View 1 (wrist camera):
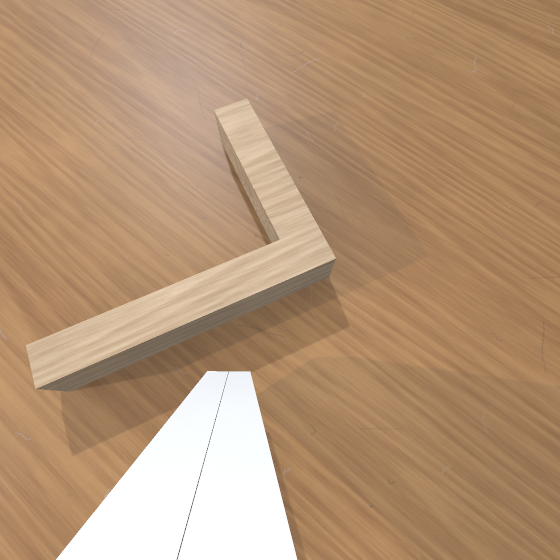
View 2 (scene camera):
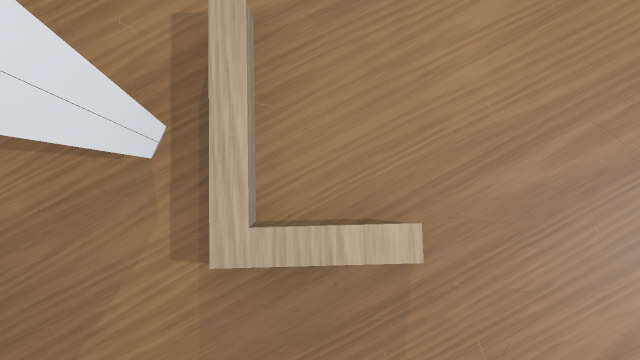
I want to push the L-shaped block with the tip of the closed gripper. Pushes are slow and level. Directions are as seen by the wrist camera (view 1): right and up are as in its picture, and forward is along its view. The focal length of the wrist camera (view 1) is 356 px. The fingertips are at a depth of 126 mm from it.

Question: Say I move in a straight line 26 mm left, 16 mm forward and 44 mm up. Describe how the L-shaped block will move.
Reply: It slides, and turns clockwise by about 25° (seen from above).

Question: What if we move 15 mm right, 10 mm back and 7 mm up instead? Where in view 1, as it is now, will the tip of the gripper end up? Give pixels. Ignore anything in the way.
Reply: (272, 374)

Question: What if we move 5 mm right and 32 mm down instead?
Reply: (243, 477)

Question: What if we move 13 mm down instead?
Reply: (230, 422)
